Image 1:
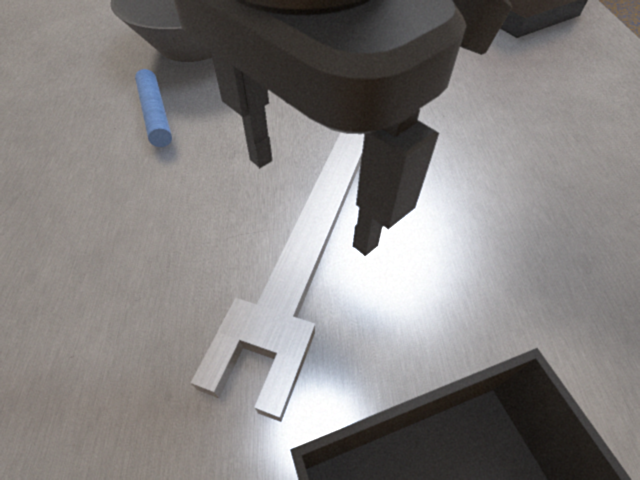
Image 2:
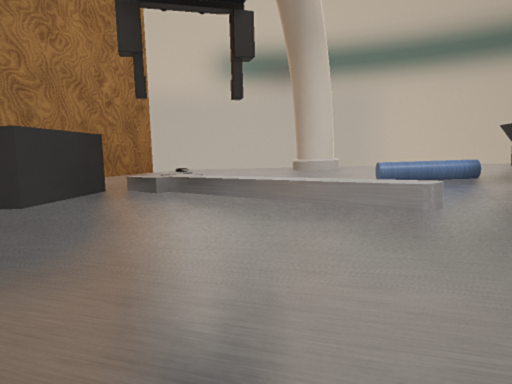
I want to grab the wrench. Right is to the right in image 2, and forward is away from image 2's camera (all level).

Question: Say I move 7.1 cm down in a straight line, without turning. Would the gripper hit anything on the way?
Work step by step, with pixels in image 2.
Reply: Path of the gripper's tip: (191, 99) to (195, 180)
Height above the table: 8.3 cm to 1.2 cm
Nothing is in the way.
Answer: No.
